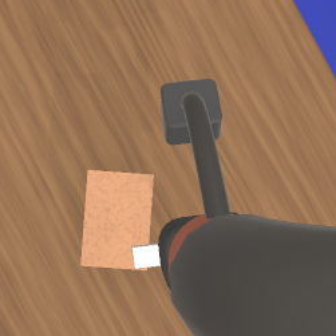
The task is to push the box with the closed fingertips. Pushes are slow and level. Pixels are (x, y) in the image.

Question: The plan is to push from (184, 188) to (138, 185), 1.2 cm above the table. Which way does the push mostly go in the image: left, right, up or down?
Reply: left

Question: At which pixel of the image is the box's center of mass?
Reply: (118, 222)

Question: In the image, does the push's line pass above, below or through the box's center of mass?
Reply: Above it

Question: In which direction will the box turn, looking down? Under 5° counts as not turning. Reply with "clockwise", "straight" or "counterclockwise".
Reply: counterclockwise
